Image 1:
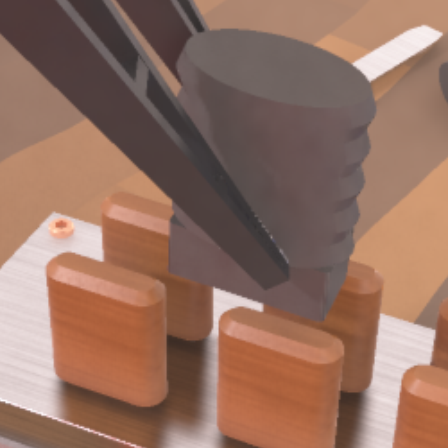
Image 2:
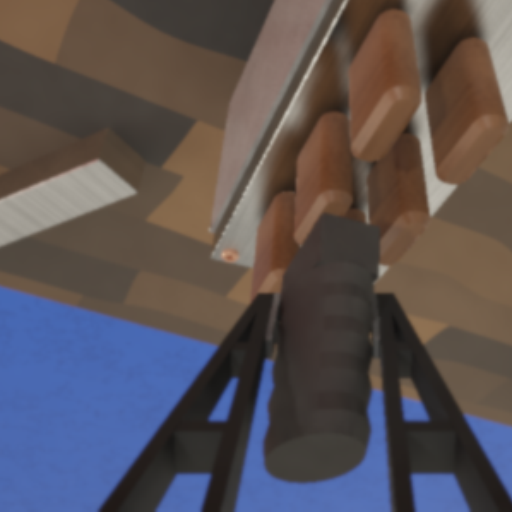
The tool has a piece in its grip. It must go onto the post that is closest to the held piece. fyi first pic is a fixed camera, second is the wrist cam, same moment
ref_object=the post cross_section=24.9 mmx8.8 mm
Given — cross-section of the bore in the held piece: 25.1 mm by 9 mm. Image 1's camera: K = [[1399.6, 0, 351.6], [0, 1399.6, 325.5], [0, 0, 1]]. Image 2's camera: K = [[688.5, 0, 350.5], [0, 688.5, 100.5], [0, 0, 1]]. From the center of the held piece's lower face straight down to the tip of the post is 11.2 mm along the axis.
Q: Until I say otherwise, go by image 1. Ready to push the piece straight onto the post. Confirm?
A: No. Tilt the piece's tail end 2° left and 4° away from the camera, pivoting on its leading end. Twist it 2° clockwise, as seen from its tail end. Move the piece 4.9 mm right and 1.7 mm towards the camera. Then guide it straight on.

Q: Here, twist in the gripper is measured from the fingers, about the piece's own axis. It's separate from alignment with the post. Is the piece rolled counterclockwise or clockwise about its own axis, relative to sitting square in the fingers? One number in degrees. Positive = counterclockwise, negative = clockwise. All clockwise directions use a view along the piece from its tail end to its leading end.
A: -21
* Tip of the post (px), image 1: (281, 327)
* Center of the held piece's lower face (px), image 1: (257, 274)
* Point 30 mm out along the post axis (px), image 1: (289, 198)
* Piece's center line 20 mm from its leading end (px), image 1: (265, 190)
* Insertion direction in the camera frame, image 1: [-0.08, 0.74, 0.66]
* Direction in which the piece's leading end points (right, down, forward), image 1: [-0.12, 0.70, 0.71]
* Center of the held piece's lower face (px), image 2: (329, 252)
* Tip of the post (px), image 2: (322, 225)
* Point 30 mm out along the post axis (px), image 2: (321, 336)
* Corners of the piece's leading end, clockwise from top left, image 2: (322, 210), (381, 226), (334, 288), (281, 275)
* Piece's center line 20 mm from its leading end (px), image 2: (323, 332)
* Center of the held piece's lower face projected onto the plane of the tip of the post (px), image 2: (329, 214)
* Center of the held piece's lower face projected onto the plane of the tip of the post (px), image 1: (255, 320)

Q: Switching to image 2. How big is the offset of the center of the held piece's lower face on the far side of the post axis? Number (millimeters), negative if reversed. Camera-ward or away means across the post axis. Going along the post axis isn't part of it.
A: -4.8

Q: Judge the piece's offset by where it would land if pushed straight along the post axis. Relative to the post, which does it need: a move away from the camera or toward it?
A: away

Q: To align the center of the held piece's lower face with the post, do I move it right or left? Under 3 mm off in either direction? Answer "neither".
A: neither

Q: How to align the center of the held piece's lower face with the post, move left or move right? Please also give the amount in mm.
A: 1.7 mm left
